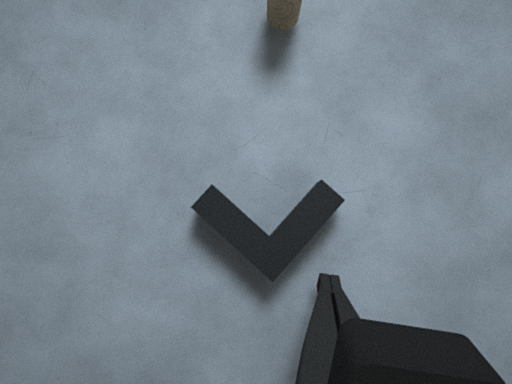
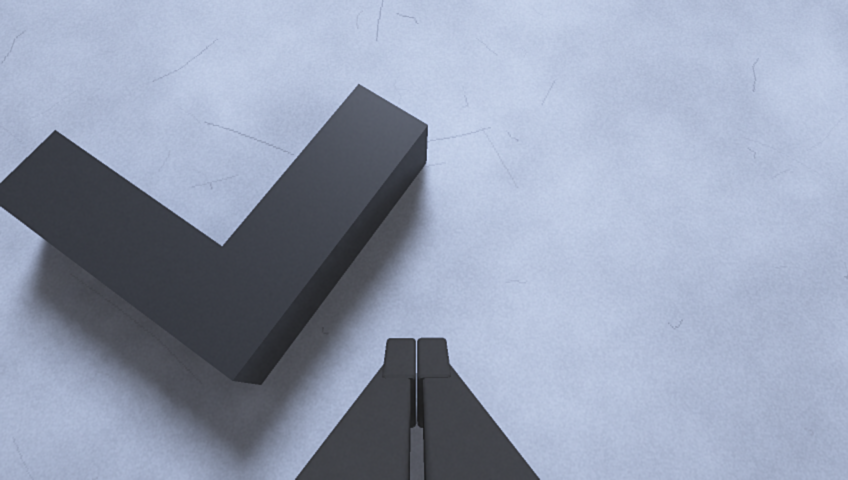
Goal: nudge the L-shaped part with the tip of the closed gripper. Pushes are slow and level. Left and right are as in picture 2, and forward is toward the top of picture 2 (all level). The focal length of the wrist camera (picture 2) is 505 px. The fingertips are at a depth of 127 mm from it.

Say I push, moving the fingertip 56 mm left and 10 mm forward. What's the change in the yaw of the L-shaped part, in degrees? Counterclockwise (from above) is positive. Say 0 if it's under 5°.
-28
